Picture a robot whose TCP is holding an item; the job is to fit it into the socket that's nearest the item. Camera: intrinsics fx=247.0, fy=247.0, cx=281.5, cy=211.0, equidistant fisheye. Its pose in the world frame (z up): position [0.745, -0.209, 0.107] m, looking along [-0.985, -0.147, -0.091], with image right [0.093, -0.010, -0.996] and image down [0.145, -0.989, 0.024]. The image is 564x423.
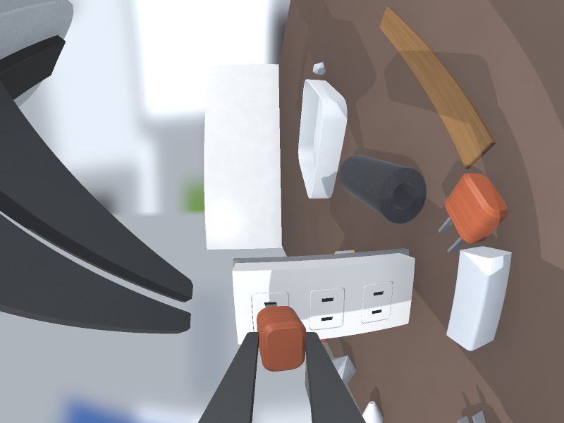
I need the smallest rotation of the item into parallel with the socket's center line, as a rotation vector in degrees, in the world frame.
[1, -6, -1]
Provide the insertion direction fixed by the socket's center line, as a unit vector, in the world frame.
[-0.99, -0.13, 0.00]
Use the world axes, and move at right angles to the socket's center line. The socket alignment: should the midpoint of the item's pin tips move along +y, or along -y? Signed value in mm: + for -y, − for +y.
0
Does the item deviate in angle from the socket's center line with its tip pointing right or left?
left
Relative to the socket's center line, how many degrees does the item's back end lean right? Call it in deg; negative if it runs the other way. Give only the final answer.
6.2
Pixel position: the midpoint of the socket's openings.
x=271, y=313
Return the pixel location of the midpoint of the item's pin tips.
x=271, y=315
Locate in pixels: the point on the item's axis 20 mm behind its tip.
x=277, y=331
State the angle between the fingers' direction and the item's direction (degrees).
21.5
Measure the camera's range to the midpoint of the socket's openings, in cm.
14.7 cm
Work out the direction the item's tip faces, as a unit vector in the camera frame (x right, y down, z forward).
[-0.20, 0.00, 0.98]
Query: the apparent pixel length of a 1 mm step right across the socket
1.7
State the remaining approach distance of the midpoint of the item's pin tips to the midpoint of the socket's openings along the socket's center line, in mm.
2 mm
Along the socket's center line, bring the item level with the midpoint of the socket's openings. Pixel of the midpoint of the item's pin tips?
x=270, y=313
